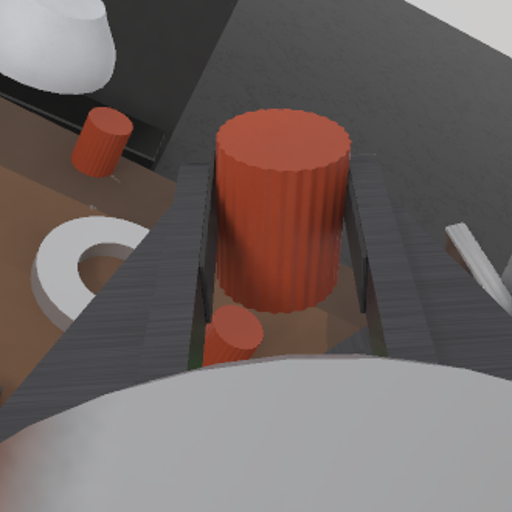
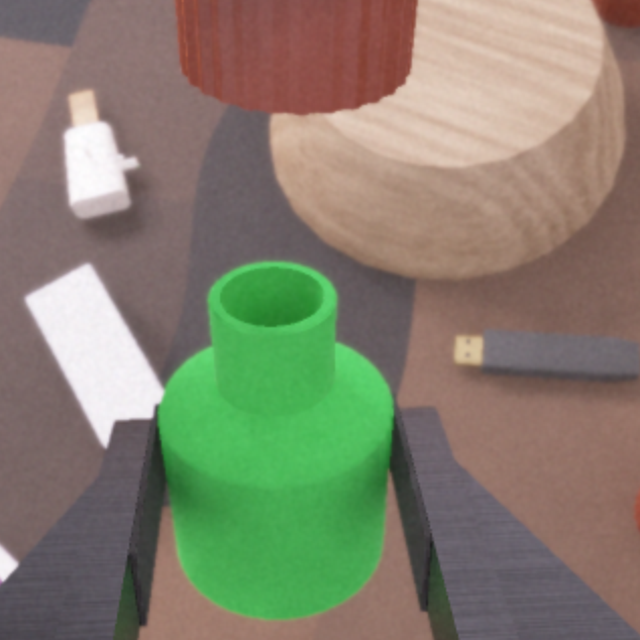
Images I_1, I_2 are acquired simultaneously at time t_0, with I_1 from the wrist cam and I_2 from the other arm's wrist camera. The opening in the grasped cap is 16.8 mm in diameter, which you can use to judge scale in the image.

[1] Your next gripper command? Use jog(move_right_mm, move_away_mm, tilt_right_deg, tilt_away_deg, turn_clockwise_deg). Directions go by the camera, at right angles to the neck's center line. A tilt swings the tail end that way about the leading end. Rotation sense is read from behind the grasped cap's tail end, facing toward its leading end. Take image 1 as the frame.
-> jog(-3.6, -3.6, -2, -1, 0)
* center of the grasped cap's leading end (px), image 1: (277, 272)
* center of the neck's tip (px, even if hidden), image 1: (259, 401)
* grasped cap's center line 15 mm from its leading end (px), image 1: (281, 202)
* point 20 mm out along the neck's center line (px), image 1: (258, 326)
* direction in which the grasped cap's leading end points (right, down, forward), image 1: [-0.07, 0.88, 0.46]
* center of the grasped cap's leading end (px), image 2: (296, 62)
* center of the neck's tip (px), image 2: (272, 295)
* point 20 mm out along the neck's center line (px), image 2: (266, 138)
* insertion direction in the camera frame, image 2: [-0.01, 0.75, 0.66]
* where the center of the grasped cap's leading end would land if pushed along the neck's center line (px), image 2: (299, 314)
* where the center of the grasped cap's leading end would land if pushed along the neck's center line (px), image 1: (277, 386)

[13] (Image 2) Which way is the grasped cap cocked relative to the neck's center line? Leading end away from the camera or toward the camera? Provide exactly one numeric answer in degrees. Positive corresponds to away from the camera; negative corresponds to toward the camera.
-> +3

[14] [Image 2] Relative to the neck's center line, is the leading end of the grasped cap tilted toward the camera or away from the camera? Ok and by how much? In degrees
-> 3° away

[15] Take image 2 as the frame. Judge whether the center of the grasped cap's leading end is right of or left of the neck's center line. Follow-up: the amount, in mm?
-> 3.1 mm right

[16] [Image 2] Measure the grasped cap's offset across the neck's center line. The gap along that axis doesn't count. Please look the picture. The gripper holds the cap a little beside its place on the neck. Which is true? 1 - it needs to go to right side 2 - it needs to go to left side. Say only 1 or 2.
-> 2

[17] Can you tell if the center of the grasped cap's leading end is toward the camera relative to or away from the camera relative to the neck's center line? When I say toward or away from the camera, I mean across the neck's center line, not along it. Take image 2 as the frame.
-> toward

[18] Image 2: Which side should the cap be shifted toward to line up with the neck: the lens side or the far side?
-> the far side
